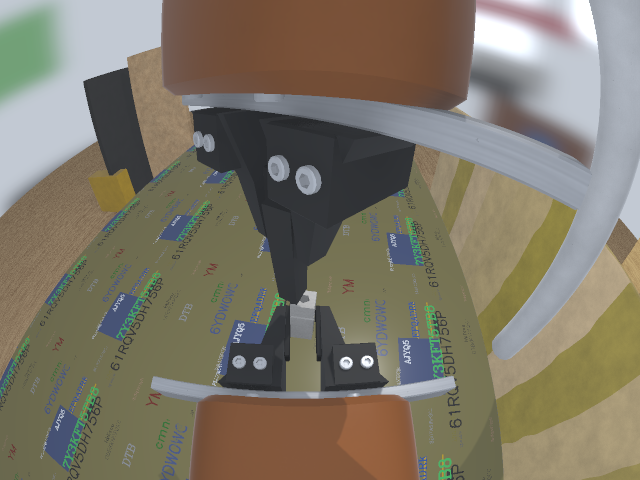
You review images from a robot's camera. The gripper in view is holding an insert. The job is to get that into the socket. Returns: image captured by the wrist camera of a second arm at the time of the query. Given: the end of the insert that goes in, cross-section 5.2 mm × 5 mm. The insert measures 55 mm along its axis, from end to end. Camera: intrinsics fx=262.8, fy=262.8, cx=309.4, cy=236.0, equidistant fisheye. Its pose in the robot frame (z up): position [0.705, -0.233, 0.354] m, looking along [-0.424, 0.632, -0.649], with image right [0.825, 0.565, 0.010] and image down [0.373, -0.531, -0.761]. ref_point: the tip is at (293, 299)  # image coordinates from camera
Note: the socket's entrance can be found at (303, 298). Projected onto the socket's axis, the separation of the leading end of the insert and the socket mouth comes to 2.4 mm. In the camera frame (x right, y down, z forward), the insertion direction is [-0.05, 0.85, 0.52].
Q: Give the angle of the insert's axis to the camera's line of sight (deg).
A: 31°

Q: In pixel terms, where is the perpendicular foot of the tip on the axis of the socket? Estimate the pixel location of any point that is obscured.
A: (304, 294)

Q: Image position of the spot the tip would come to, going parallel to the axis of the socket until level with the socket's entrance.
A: (293, 303)

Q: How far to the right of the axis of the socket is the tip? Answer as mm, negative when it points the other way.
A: -4.4

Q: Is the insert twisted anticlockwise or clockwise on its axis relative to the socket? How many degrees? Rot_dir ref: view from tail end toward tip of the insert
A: Can't tell exactly from this view: probably between 35° clockwise and 5° clockwise. A closer look or another angle would help.

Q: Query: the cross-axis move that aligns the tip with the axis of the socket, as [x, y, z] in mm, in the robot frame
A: [1.8, 5.1, -0.7]

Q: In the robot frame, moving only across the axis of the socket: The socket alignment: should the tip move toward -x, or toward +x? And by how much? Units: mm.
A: +x, 1.8 mm

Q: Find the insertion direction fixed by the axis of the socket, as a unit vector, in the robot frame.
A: [0.06, -0.16, -0.99]

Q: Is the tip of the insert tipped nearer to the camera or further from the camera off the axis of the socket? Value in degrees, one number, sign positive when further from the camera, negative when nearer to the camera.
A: 14

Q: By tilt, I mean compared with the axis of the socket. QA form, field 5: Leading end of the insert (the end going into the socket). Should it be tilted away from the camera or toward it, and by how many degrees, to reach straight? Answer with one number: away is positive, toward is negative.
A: -14°

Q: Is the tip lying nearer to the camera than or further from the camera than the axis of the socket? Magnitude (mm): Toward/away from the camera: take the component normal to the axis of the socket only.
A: Nearer, 3.3 mm

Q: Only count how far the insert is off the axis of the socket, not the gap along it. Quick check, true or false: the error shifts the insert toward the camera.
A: True

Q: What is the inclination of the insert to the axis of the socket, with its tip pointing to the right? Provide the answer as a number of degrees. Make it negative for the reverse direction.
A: 3

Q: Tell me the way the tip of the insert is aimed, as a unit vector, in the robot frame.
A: [-0.04, 0.07, -1.00]
